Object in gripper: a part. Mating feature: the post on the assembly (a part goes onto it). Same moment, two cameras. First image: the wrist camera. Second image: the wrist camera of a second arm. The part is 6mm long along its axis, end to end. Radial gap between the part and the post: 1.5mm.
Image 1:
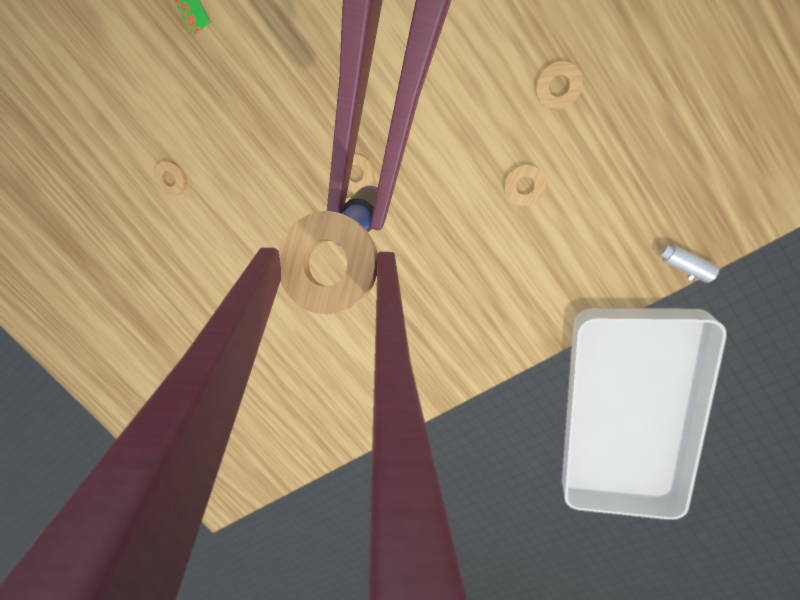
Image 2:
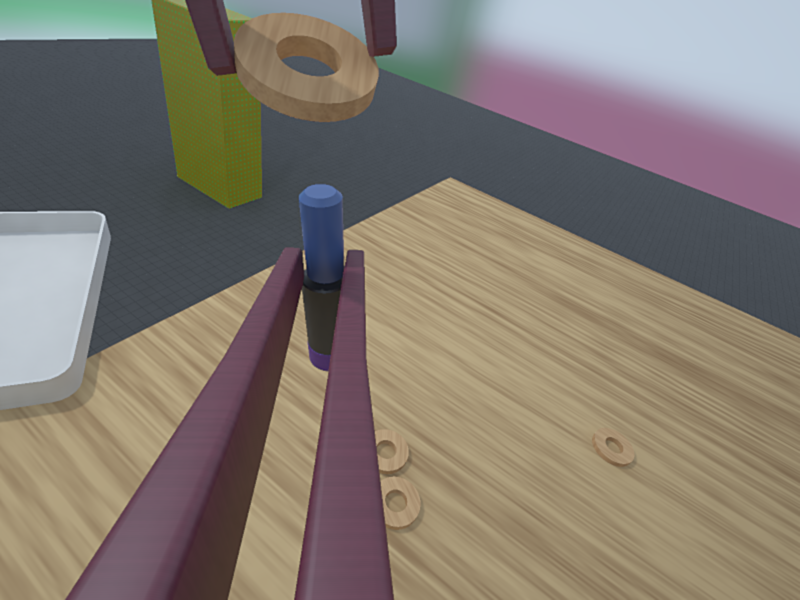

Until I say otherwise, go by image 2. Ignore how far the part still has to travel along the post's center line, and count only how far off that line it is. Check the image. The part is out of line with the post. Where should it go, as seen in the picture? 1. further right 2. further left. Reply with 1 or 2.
1
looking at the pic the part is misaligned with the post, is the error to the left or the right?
to the left
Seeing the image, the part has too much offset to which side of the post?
The left
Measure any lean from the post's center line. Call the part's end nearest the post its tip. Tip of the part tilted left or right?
Left
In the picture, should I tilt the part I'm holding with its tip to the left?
No
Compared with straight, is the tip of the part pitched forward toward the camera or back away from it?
The tip is pitched back away from the camera.
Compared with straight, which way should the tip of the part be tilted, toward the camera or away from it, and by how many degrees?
Toward the camera, 21°
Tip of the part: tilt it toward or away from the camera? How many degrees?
Toward, 21°
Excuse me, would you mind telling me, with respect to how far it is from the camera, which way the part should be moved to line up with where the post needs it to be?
Nearer the camera
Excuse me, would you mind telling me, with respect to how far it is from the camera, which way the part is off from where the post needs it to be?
Too far from the camera
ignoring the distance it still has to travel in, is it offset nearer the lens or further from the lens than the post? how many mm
further from the lens, 2.8 mm
